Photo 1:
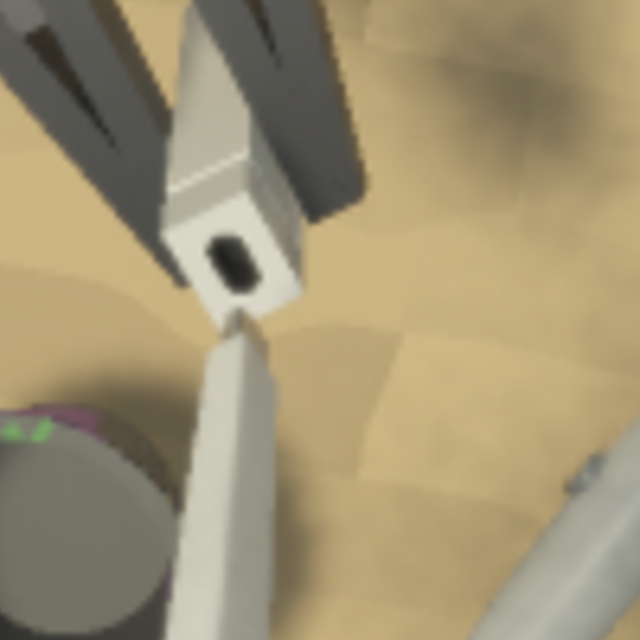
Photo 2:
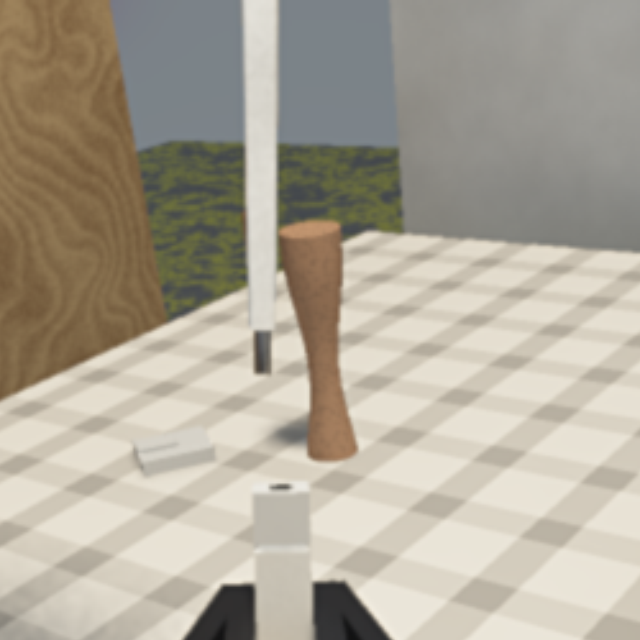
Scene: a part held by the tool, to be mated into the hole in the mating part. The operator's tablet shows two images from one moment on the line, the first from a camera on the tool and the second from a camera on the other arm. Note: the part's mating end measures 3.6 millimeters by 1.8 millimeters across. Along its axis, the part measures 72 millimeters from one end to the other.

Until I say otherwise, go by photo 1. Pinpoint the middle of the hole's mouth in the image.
(233, 264)
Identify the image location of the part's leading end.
(246, 332)
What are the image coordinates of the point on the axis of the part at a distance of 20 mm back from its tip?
(230, 507)
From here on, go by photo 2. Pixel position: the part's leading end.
(262, 374)
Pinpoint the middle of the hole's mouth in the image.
(280, 487)
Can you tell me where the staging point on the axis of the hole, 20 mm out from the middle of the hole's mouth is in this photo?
(274, 293)
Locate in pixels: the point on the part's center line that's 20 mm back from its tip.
(261, 169)
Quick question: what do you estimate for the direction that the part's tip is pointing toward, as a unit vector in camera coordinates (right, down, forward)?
[0.00, 0.97, 0.25]
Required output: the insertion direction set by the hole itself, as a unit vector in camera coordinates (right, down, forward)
[0.02, 0.97, 0.25]
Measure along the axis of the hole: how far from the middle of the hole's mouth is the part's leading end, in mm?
12 mm
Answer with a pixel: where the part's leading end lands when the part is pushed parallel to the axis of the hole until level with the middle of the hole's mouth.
(266, 488)
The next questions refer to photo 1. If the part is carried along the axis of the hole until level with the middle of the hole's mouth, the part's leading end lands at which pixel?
(250, 245)
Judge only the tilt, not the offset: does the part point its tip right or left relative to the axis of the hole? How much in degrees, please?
right, 1°
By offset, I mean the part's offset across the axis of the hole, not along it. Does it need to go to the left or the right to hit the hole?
left
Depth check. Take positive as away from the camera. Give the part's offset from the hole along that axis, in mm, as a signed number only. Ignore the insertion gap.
-1
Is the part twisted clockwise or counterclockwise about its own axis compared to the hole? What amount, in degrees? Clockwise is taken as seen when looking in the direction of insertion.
Can't tell exactly from this view: probably between 22° clockwise and 7° counterclockwise. A closer look or another angle would help.
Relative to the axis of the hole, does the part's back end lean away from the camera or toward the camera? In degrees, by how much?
away, 1°
